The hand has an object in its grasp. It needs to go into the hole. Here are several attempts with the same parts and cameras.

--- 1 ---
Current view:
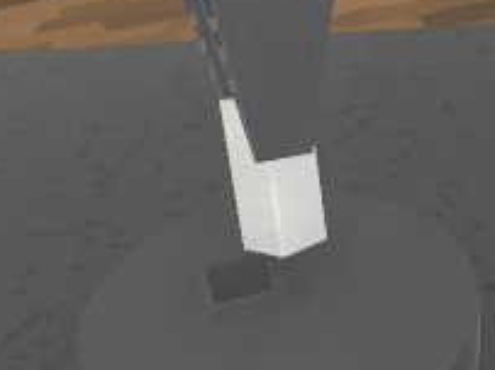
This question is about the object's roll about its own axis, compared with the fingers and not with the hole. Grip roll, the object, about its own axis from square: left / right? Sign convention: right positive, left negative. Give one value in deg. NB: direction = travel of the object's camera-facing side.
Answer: 31.1
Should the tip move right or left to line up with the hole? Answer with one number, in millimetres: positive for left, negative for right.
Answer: 16.2
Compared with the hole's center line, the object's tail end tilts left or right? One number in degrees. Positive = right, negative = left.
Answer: 1.9
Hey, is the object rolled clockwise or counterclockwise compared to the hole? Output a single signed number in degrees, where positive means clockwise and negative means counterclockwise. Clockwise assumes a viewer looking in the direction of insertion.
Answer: -31.1
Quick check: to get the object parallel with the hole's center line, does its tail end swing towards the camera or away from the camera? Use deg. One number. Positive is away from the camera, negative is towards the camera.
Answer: -15.7
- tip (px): [285, 243]
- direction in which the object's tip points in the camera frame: [0.14, 0.93, 0.35]

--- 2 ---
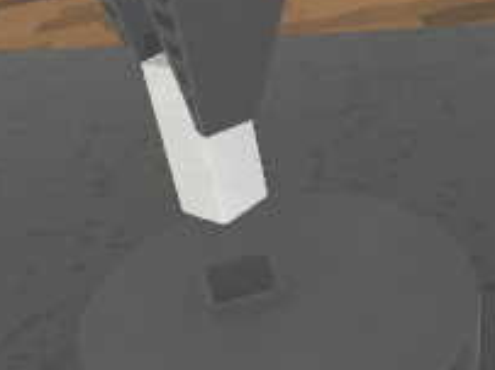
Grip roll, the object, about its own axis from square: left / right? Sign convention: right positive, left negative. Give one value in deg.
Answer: 18.0
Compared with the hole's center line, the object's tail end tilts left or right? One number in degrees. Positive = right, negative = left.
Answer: -1.4
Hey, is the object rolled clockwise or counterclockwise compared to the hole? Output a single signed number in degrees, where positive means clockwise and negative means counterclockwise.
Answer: -35.0
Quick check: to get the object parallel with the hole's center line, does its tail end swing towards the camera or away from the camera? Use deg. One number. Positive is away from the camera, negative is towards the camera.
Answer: -2.6
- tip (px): [224, 202]
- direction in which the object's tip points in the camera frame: [0.17, 0.81, 0.56]

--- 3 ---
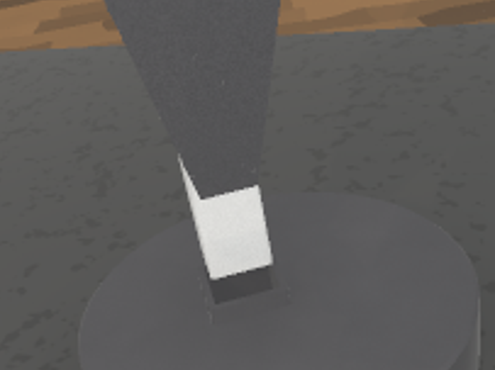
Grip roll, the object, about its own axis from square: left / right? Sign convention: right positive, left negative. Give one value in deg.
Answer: 0.0
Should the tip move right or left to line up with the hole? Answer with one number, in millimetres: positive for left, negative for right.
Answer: 0.0
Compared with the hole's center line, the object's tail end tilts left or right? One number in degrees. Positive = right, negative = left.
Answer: 0.0
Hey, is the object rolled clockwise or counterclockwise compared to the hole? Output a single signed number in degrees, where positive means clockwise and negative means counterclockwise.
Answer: 0.0
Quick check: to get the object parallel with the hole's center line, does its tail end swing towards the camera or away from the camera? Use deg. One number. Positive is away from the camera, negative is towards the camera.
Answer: 0.0
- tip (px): [236, 254]
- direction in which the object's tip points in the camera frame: [0.14, 0.79, 0.59]

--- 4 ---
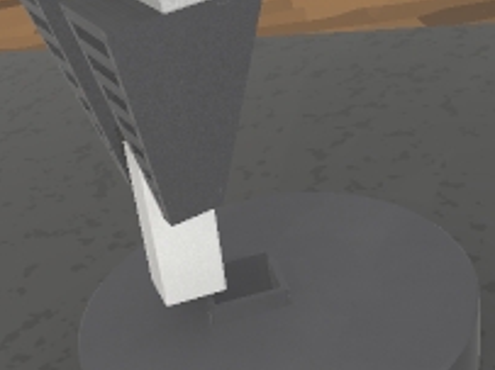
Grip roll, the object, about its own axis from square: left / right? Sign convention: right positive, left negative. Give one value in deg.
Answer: -8.4
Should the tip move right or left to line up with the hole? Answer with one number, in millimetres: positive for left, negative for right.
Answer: -17.0
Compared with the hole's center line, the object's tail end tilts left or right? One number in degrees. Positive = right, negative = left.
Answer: 3.8
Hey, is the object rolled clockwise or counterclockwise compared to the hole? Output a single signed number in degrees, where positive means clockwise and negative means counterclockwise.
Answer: -8.4
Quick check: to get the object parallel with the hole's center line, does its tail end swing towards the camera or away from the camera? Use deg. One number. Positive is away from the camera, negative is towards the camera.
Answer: -4.8
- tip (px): [188, 283]
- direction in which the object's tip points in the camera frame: [0.10, 0.85, 0.52]

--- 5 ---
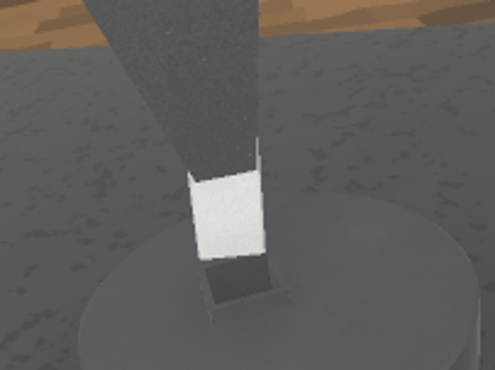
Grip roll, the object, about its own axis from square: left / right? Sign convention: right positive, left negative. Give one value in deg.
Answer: 0.2
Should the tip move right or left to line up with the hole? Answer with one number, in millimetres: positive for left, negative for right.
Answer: -0.6
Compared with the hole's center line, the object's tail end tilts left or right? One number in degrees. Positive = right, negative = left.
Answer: 5.4
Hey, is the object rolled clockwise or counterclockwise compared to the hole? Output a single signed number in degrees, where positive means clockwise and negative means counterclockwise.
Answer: 8.2
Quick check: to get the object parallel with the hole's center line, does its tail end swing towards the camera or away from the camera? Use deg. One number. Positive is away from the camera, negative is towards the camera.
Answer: 4.6
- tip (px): [230, 236]
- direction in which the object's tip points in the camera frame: [0.04, 0.76, 0.65]

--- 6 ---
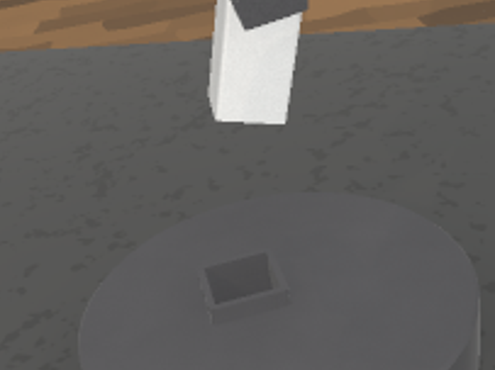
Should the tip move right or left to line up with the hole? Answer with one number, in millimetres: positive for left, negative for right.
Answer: 11.6
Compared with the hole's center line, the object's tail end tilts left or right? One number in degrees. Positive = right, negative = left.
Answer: 16.3
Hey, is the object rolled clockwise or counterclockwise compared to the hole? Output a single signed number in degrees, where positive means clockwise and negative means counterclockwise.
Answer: 3.9
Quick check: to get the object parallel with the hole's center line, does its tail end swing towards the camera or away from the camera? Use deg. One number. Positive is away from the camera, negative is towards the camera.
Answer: -0.6
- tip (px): [246, 108]
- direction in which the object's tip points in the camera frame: [-0.14, 0.82, 0.55]

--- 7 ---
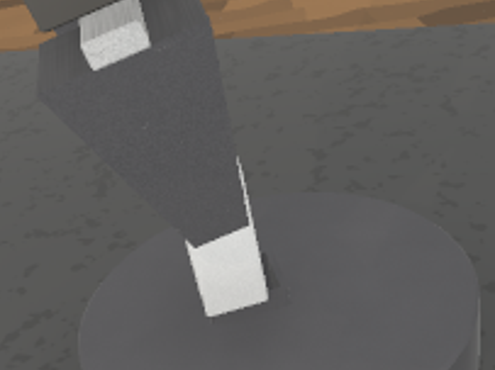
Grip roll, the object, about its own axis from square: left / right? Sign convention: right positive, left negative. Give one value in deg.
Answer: 2.1
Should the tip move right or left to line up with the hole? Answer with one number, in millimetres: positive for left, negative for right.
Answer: -3.7
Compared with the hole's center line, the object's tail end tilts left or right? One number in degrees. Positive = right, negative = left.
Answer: -0.7
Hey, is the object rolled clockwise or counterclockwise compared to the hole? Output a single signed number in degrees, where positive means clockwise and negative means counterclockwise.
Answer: -0.4
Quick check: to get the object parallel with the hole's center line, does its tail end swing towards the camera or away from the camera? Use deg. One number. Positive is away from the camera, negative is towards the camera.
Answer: 2.0
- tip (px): [232, 289]
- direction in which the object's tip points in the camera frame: [0.15, 0.77, 0.62]

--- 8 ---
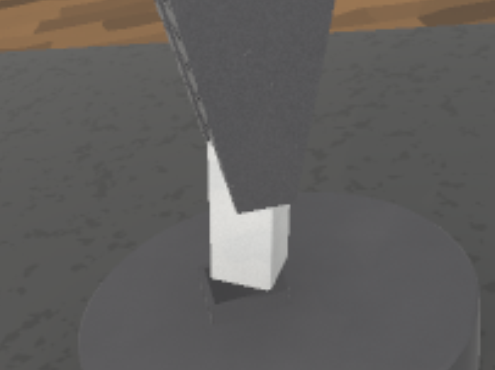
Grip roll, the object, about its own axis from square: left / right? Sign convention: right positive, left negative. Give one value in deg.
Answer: -29.6
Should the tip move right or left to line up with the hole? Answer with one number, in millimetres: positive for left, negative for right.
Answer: 3.6
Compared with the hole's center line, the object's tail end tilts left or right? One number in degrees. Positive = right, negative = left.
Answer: 9.6
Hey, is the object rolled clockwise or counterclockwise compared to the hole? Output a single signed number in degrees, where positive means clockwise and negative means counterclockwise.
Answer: 31.0
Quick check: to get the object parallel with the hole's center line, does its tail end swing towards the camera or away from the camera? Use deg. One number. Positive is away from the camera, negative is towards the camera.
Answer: 4.4
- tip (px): [249, 265]
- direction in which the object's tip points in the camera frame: [-0.03, 0.77, 0.64]
